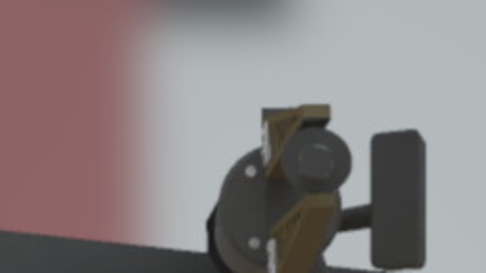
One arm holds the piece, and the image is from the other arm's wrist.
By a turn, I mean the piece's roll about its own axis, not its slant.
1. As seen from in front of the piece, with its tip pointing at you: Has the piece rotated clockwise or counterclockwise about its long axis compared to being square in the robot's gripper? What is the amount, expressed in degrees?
Clockwise, 19°
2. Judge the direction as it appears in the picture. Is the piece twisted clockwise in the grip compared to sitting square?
Yes
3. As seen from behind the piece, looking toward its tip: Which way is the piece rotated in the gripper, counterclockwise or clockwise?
Counterclockwise
